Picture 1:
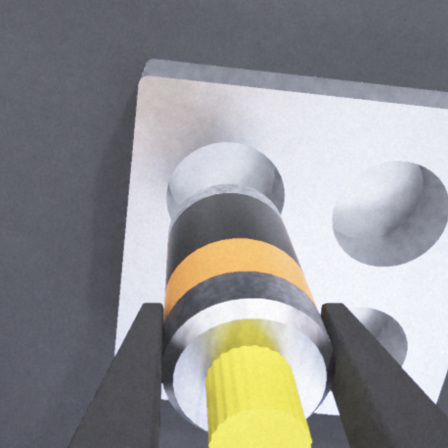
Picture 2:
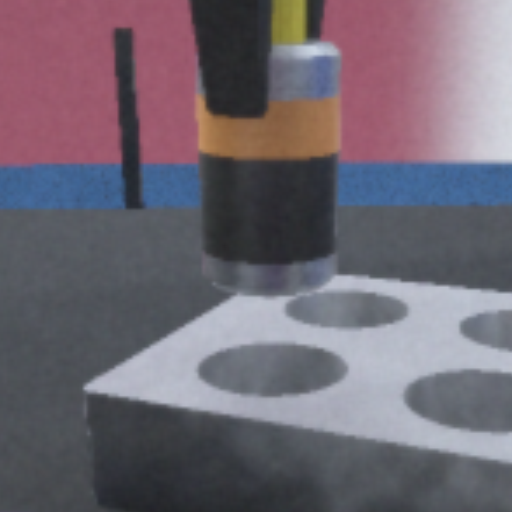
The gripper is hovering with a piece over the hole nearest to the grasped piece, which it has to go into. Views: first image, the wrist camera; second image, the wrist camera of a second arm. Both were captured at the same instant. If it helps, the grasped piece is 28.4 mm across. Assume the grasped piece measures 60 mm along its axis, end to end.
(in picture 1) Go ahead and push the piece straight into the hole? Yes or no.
Yes. It's lined up and straight, so slide it straight in.
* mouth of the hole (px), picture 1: (225, 198)
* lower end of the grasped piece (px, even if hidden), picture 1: (225, 233)
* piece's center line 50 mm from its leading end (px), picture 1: (250, 390)
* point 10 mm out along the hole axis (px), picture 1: (228, 214)
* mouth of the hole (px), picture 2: (272, 367)
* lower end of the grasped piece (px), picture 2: (269, 280)
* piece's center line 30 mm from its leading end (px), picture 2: (268, 137)
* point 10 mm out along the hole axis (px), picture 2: (272, 325)
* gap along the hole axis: 20.5 mm
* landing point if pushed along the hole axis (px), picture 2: (270, 370)
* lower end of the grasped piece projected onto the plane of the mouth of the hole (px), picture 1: (219, 198)

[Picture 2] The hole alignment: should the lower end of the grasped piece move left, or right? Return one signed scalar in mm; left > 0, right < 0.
-0.5
